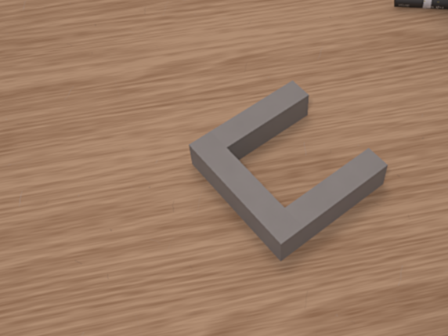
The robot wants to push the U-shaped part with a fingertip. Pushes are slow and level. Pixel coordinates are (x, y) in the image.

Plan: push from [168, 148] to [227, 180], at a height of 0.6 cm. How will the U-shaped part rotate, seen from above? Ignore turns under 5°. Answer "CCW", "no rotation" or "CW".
CCW
